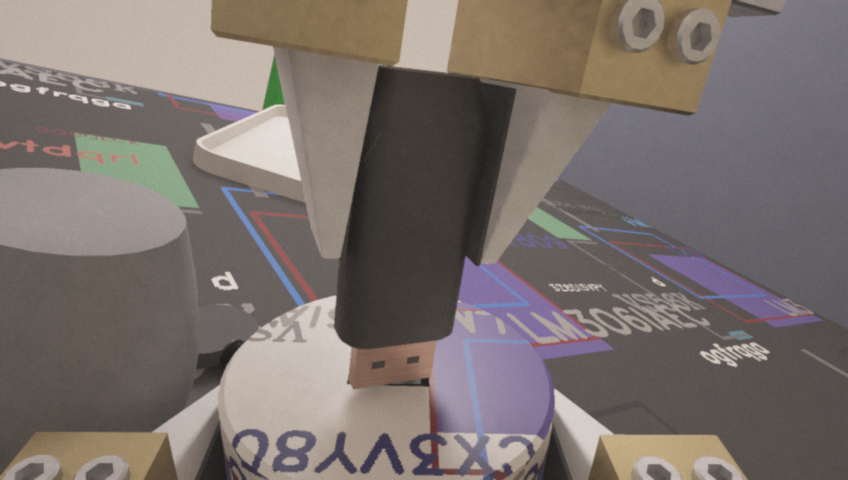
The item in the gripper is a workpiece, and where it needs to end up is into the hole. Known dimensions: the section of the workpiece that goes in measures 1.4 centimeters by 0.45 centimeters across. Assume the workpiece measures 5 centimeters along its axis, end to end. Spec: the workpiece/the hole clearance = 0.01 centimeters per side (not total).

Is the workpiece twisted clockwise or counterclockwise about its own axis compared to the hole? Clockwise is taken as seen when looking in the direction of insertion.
Counterclockwise
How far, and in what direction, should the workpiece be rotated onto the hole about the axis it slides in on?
23 degrees clockwise
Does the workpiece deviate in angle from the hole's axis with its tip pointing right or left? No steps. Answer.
Left
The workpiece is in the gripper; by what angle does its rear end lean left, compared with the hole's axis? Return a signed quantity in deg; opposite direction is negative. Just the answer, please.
-5
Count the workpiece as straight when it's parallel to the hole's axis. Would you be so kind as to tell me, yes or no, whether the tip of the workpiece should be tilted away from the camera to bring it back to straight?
Yes
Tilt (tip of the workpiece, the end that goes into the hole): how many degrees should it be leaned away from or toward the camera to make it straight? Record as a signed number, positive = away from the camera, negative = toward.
2°
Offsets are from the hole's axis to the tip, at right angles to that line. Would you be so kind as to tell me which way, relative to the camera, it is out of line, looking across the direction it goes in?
Toward the camera
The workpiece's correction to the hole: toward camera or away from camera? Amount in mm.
Away from camera, 1.7 mm.
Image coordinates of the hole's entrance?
[388, 377]
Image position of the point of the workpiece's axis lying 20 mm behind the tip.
[402, 269]
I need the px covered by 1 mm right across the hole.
5.7
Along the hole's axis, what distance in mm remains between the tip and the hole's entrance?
1.5 mm
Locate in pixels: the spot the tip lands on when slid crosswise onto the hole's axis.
[389, 370]
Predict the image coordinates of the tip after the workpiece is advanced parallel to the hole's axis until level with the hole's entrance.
[388, 383]
